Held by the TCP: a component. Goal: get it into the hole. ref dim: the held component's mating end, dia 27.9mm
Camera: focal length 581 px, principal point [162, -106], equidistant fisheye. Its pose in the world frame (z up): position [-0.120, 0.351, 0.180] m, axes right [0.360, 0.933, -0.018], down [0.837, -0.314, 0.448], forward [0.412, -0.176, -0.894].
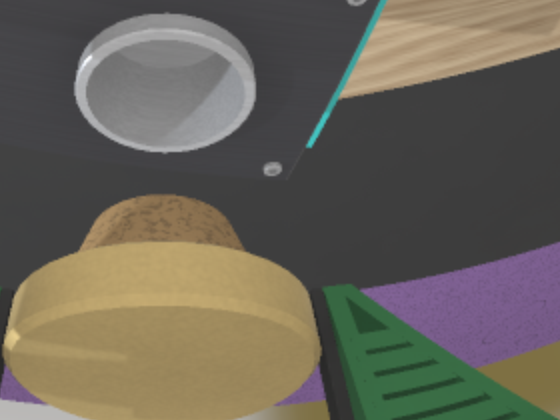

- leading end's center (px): [161, 241]
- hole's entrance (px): [165, 98]
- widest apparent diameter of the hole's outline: 159 px
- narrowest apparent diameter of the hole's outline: 107 px
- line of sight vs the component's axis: 51°
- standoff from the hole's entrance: 28.4 mm
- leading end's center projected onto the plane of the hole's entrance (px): [164, 107]
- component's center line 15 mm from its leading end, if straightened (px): [159, 330]

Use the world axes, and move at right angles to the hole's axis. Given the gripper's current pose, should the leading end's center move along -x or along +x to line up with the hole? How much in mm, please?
2.2 mm -x

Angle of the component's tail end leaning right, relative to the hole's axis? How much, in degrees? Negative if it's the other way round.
1

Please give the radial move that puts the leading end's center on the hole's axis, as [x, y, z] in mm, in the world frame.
[-2.2, 1.0, 0.0]

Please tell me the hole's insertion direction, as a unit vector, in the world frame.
[0.00, 0.00, -1.00]

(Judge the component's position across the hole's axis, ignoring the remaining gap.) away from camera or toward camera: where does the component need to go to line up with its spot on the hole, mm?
toward camera, 2.4 mm

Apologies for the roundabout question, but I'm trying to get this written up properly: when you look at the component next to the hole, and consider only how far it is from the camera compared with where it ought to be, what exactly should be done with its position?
Move it closer to the camera

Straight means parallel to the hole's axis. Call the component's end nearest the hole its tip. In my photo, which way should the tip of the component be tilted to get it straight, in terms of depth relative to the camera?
Toward the camera

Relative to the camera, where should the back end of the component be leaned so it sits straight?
Away from the camera
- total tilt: 10°
